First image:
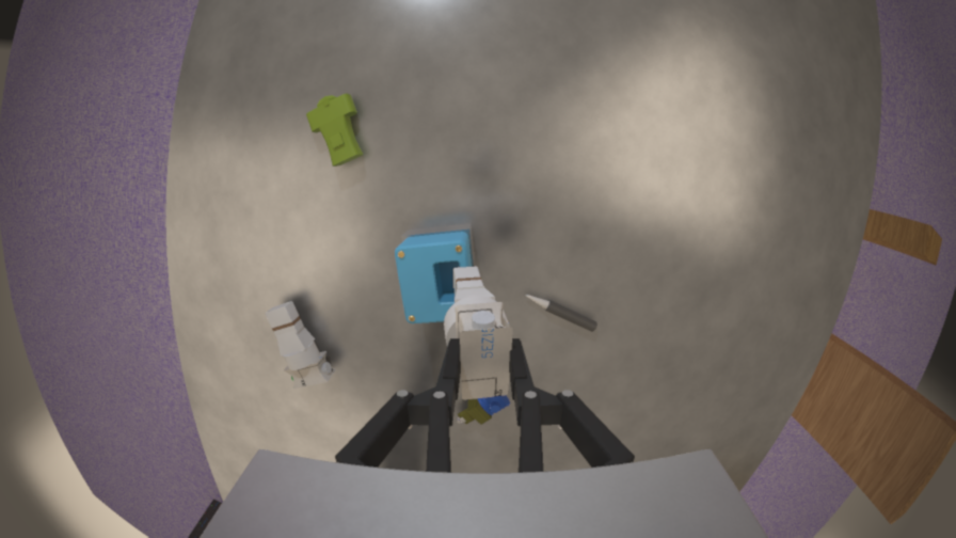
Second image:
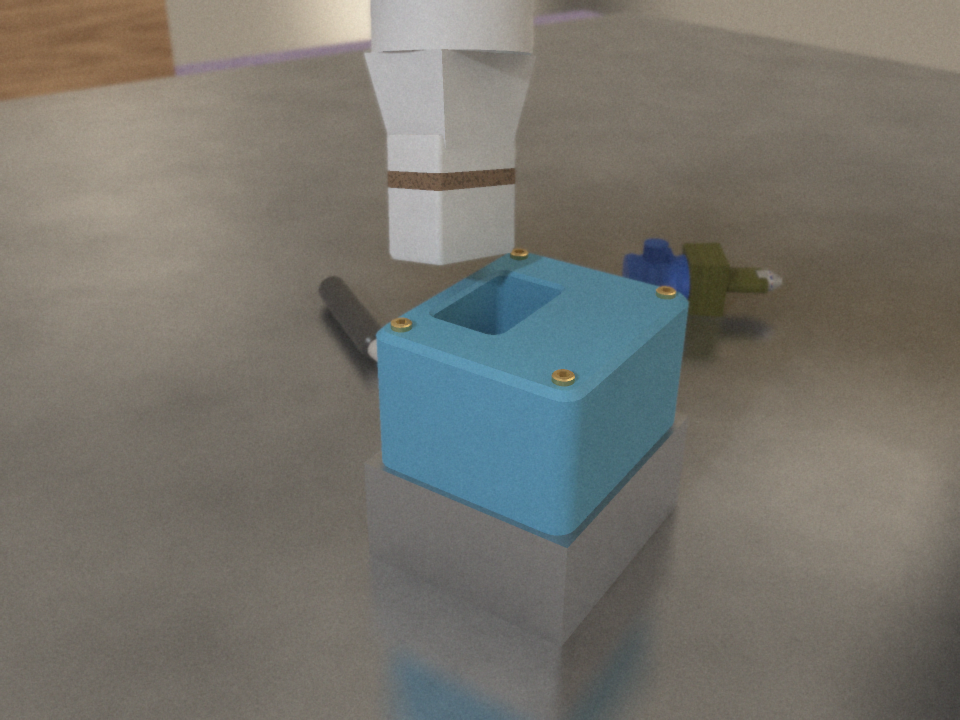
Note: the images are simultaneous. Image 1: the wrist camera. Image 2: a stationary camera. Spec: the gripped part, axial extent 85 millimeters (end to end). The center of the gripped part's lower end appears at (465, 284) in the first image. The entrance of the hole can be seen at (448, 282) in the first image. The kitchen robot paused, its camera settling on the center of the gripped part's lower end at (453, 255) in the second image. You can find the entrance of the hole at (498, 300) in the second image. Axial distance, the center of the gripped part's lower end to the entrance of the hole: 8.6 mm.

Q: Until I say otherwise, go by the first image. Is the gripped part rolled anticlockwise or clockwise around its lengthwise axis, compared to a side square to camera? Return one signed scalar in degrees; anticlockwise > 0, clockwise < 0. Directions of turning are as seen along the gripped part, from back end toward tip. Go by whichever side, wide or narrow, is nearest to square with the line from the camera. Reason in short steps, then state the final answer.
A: Across its tip, its midline runs from (454, 285) to (476, 283)
Square to the camera, that would run from (454, 287) to (476, 281)
So it's rolled about 11° clockwise
Answer: -11
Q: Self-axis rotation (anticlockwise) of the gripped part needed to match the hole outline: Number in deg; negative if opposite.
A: +5
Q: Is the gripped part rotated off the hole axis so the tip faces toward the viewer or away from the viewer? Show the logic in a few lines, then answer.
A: Tip at (465, 284)
50 mm back along its center line: (475, 326)
If it were straight, that would be at (461, 312)
The difference has a component of 11.5 px away from the viewer
At about 1.58 px/mm, that's 11.5 / 1.58 = 7.3 mm
Its back end leans asin(7.3 / 50) = 8° that way, so its tip points toward the viewer
Answer: Toward
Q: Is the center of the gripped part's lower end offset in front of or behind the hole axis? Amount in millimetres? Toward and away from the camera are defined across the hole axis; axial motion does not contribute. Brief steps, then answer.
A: The first image: tip at (465, 284), hole at (448, 282)
The second image: tip at (453, 255), hole at (498, 300)
Let g be the gap along the axis, d the offset away from the first image's camera, and s the offset to the right in the first image
s ≈ 12.1 mm
In the first image it looks -2.3 mm out along the axis: 0.33 g + 0.94 d - 0.07 s = -2.3
In the second image it looks 10.6 mm out along the axis: 0.9 g + 0.27 d + 0.33 s = 10.6
Solving: g = 8.7 mm, d = -4.6 mm
Answer: 4.6 mm in front
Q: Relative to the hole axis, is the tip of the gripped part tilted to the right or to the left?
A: Left
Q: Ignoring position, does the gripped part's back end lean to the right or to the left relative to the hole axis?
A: Right
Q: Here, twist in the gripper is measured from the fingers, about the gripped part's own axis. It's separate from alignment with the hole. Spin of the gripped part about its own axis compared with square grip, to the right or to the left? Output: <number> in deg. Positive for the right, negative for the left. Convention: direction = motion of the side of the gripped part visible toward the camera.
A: +1
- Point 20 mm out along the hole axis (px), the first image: (445, 292)
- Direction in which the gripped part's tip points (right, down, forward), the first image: [-0.15, -0.45, 0.88]
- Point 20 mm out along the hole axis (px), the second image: (500, 221)
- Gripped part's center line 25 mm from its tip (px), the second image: (452, 149)
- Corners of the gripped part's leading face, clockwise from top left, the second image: (390, 258), (464, 246), (513, 252), (440, 265)
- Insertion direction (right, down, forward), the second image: [-0.01, 0.88, 0.48]
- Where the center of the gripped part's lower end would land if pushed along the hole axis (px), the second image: (453, 287)
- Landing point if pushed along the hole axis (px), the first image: (466, 280)
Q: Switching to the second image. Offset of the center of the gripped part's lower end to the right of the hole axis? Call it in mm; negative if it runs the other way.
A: -11.0
